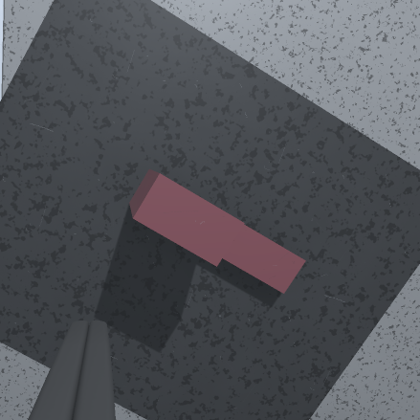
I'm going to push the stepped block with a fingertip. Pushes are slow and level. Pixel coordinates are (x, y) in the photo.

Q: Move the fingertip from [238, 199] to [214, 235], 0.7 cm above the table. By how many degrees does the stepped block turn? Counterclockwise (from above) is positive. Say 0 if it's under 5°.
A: -22

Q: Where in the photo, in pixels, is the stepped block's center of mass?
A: [194, 219]

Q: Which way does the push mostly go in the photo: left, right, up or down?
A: down
